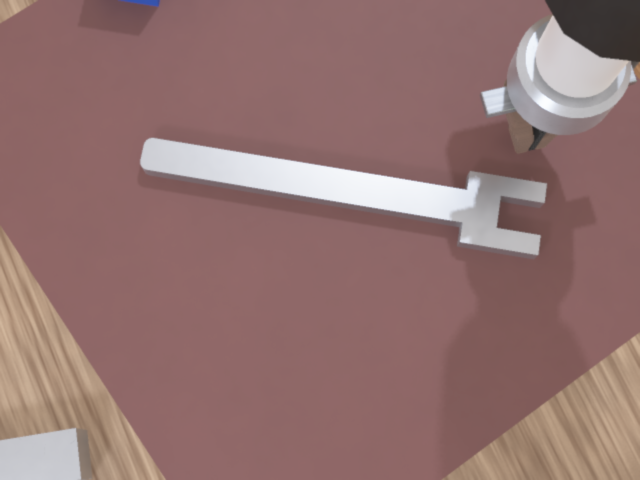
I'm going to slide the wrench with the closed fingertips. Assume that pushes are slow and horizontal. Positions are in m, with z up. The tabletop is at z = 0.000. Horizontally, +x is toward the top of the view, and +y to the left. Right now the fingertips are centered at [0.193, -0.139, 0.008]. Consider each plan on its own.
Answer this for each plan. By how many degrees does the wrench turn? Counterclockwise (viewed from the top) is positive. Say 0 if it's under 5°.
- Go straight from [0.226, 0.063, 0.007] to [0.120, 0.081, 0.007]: 25
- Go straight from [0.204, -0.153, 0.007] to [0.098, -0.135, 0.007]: -25
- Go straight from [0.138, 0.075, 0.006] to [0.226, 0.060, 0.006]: -27
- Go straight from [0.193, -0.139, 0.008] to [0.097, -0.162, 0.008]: -14
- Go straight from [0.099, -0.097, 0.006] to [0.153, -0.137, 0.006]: 17
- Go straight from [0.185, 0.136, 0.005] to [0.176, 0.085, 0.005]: 0
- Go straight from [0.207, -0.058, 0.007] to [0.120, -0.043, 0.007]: -23
